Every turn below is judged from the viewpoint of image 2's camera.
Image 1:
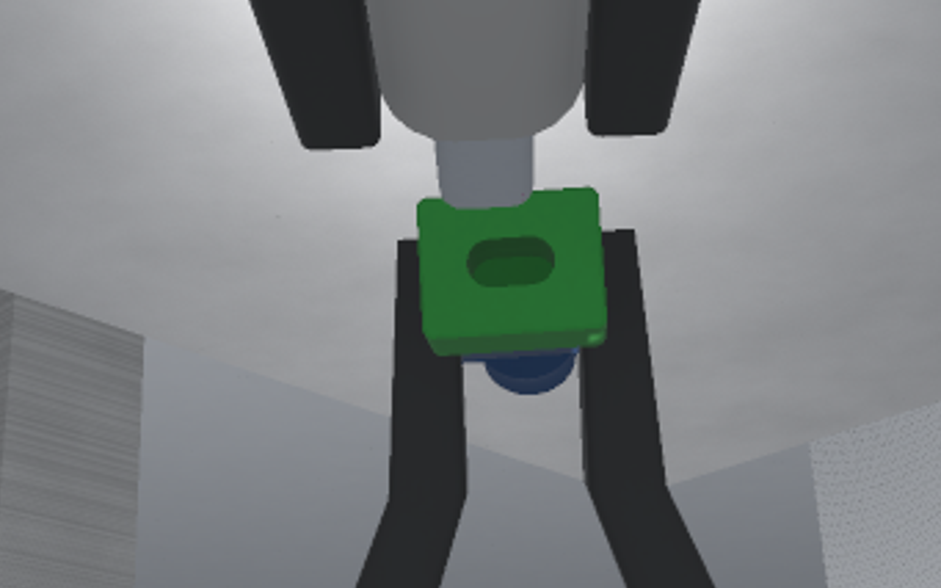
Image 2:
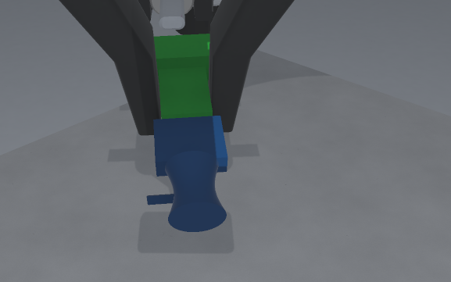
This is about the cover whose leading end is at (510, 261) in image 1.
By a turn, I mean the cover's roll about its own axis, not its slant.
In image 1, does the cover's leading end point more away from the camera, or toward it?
Toward
